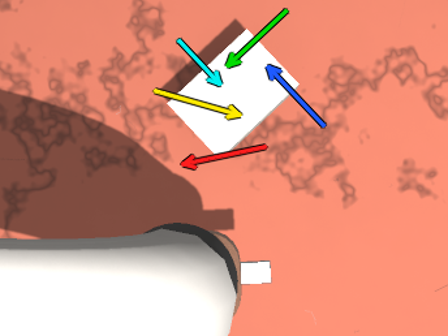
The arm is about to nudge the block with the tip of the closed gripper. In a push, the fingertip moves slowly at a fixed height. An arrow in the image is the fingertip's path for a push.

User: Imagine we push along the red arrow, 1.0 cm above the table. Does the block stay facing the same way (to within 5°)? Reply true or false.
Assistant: false
